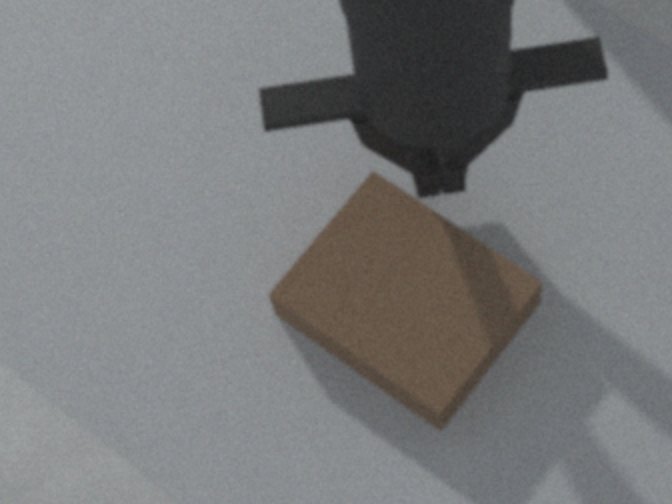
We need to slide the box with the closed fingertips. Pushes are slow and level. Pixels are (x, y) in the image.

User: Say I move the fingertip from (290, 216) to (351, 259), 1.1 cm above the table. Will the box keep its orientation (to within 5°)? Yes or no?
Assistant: Yes
